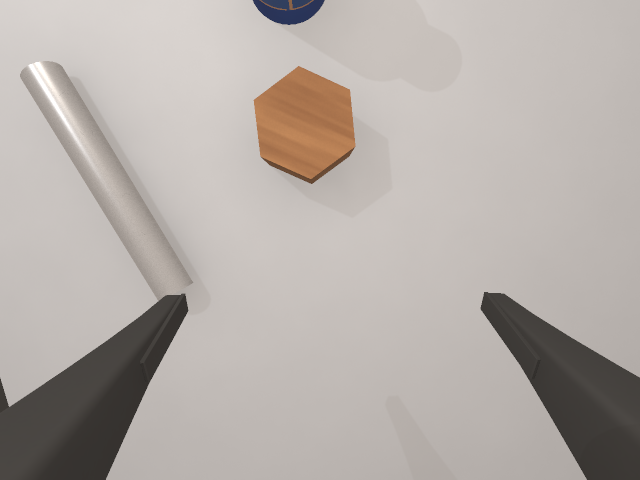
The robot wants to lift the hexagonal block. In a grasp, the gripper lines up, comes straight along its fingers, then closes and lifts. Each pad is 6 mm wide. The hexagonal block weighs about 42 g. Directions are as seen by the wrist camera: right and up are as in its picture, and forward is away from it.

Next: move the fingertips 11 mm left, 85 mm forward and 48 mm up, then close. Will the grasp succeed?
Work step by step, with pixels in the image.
Open fingertips: [225, 182] and [388, 182]
Their height above the table: 26 mm
Way in: clear.
The fingers overlap it by 4 mm from their tips.
They meet a corner or a slope.
That's too steep for friction to hold.
Answer: No

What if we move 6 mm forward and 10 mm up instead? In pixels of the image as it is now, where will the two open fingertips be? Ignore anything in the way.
[195, 264] and [473, 263]

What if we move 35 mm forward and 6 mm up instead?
[220, 271] and [441, 270]

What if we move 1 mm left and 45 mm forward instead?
[223, 283] and [430, 282]

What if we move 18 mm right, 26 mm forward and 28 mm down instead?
[262, 366] and [498, 364]

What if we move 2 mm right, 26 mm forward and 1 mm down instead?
[219, 293] and [454, 292]

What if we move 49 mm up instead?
[187, 132] and [481, 132]
